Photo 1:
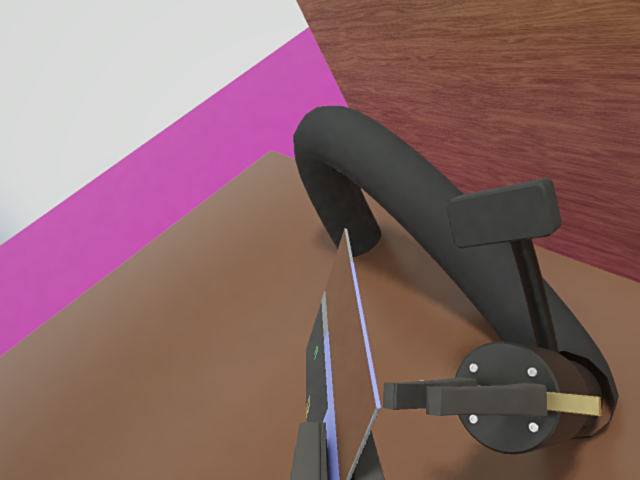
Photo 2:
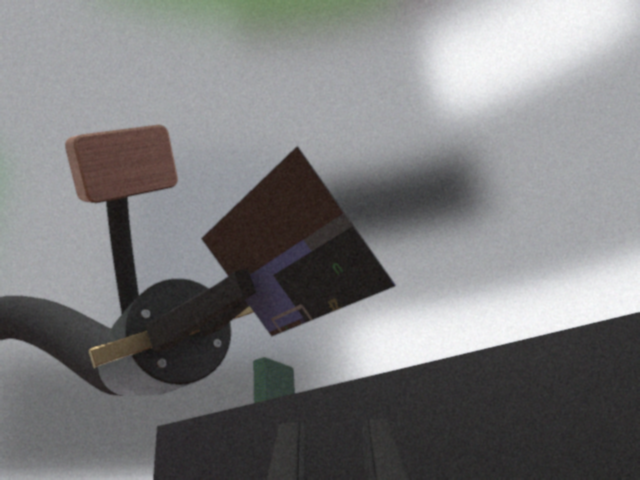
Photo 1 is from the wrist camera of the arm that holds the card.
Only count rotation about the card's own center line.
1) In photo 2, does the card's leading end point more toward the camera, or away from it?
toward
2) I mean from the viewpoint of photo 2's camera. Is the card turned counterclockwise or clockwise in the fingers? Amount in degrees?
counterclockwise, 18 degrees
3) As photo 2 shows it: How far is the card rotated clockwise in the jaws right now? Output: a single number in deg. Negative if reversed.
-18
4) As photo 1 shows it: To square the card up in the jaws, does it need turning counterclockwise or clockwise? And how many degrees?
counterclockwise, 18 degrees
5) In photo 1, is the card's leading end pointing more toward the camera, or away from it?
away
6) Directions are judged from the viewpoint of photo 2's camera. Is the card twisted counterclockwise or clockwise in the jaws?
counterclockwise
